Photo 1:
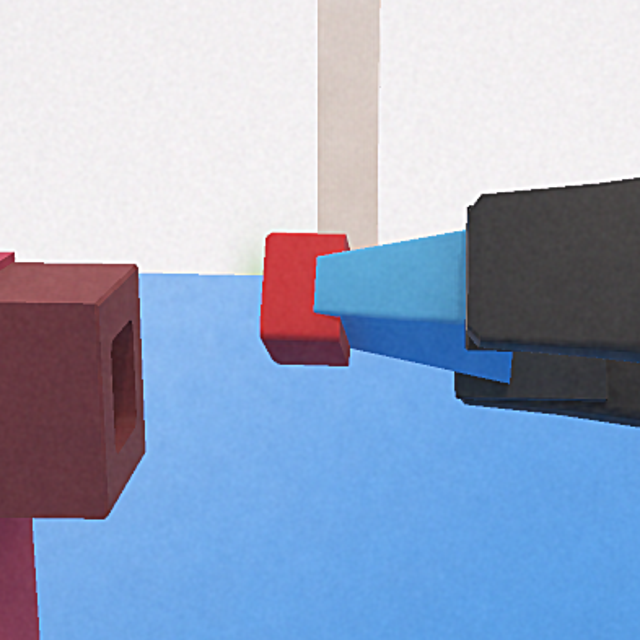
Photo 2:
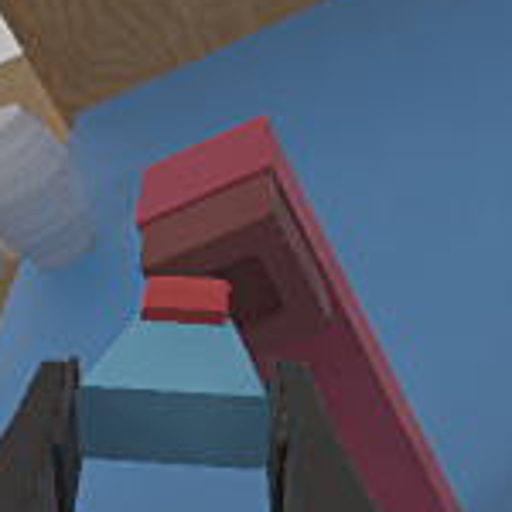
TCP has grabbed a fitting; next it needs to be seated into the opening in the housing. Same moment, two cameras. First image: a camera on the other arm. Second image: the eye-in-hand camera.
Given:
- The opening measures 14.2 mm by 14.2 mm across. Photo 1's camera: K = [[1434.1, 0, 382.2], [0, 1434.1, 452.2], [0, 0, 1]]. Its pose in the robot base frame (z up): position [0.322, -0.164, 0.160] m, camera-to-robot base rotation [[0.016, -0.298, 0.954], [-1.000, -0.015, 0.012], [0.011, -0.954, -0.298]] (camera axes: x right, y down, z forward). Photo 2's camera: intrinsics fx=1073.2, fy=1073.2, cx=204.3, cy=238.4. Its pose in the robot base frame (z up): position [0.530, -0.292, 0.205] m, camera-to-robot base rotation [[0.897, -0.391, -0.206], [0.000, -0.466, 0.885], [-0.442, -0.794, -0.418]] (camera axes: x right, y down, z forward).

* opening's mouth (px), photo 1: (124, 385)
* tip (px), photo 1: (270, 299)
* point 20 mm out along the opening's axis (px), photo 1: (286, 388)
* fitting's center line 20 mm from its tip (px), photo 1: (439, 304)
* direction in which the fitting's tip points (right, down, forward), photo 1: [-1.00, -0.04, 0.07]
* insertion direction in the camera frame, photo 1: [-1.00, -0.02, 0.01]
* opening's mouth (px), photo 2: (237, 298)
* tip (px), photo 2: (187, 310)
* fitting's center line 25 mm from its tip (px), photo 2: (174, 411)
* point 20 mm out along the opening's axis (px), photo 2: (240, 363)
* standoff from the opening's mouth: 18 mm
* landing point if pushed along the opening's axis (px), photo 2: (188, 254)
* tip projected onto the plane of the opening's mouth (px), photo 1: (114, 297)
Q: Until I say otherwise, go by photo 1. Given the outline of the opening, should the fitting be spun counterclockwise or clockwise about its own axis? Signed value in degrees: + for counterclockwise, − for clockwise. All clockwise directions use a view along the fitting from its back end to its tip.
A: +28
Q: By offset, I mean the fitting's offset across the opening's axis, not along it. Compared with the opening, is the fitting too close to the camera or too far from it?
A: Too close
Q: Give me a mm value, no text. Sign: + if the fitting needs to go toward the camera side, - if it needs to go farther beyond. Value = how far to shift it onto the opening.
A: -6
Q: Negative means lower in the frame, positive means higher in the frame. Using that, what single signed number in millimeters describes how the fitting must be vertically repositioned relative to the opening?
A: -11 mm
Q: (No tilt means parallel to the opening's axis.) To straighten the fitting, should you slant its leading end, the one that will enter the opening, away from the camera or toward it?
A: toward
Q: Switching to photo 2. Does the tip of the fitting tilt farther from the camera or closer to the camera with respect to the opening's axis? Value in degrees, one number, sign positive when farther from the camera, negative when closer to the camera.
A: -2
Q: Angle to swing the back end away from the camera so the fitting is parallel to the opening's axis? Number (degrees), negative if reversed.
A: -2
